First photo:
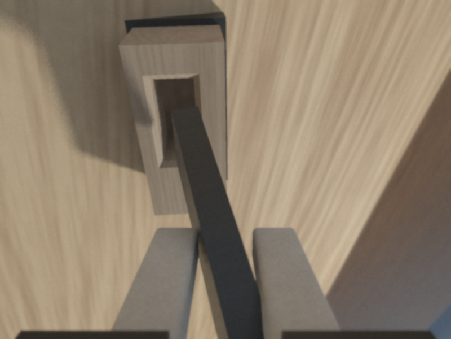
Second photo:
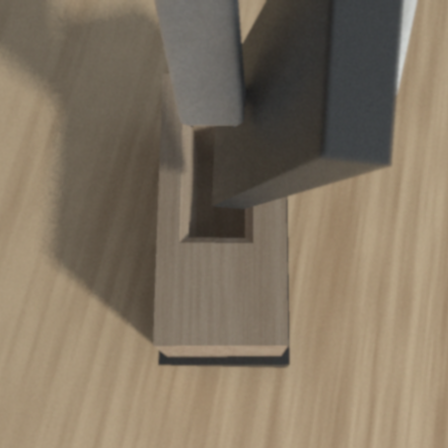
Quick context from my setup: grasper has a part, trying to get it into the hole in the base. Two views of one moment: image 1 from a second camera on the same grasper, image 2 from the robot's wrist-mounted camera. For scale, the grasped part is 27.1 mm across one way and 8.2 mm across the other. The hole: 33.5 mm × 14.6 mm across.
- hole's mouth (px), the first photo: (177, 125)
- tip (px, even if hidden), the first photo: (186, 137)
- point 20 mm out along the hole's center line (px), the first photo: (173, 155)
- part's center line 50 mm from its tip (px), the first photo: (227, 287)
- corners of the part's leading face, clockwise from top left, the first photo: (172, 109), (196, 106), (197, 160), (178, 163)
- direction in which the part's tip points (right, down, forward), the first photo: [-0.27, -0.78, 0.57]
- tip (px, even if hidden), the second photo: (231, 150)
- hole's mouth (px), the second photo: (217, 173)
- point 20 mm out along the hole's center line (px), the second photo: (213, 135)
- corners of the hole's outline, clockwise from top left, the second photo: (190, 113), (245, 115), (245, 235), (187, 235)
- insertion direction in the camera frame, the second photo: [-0.08, 0.19, 0.98]
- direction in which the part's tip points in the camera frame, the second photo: [-0.27, -0.11, 0.96]
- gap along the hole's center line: 1.10 cm
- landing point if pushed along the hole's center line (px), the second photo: (231, 170)
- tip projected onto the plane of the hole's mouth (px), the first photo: (187, 122)
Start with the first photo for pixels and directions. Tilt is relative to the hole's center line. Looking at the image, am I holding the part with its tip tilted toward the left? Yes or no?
Yes
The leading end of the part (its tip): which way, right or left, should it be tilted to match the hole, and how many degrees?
Right, 14°
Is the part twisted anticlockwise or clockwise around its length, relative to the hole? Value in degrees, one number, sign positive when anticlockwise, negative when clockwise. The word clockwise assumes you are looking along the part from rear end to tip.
-1
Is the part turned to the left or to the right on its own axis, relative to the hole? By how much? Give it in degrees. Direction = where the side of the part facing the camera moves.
right, 1°
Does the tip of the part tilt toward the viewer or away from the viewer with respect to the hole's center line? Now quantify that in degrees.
toward, 15°
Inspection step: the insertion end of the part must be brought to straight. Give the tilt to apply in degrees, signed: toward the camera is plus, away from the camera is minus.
-15°
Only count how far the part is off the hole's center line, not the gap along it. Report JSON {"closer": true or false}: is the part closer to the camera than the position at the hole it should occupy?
{"closer": true}
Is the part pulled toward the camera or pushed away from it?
pulled
